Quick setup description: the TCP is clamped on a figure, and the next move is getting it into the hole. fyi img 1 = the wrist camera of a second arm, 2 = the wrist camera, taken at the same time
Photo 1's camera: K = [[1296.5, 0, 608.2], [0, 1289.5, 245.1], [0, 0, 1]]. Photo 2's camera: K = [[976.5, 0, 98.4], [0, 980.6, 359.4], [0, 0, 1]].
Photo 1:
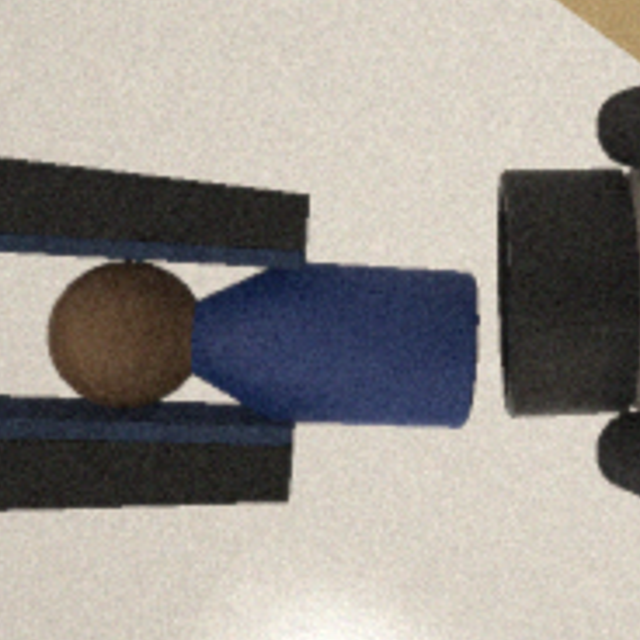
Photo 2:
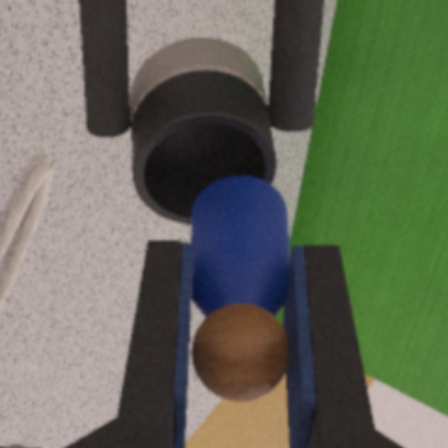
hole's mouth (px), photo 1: x=503, y=293
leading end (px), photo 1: x=468, y=349
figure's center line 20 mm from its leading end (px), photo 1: x=280, y=341
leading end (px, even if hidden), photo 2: x=239, y=213
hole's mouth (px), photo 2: x=204, y=173
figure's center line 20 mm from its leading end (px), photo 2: x=239, y=287
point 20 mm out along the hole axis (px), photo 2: x=212, y=252
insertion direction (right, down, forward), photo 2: [0.00, -0.78, 0.63]
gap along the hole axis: 3.6 mm
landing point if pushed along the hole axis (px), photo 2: x=237, y=200
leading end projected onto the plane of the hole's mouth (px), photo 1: x=501, y=348

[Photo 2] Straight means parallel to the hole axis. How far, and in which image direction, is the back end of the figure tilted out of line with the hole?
4.4° to the left

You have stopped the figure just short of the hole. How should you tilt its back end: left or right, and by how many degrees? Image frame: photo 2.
Right, 4.4°

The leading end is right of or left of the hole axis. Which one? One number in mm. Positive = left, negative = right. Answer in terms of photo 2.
-5.4

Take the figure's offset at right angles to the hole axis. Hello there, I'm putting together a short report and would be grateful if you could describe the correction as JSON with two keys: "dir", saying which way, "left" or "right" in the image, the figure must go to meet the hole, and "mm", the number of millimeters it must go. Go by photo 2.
{"dir": "left", "mm": 5.4}

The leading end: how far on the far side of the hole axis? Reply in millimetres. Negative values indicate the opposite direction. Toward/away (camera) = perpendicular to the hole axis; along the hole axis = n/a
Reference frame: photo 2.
+7.5

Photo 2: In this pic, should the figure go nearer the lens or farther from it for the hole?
Nearer

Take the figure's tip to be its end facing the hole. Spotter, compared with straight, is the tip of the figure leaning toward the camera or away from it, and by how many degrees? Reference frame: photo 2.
Away from the camera, 5.6°

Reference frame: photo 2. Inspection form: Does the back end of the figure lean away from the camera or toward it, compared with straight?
The back end leans 5.6° toward the camera.

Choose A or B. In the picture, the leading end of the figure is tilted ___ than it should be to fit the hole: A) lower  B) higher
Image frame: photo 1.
A

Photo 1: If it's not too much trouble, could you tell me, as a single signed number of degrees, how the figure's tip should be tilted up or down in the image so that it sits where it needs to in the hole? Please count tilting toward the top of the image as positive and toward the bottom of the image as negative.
+4.7°
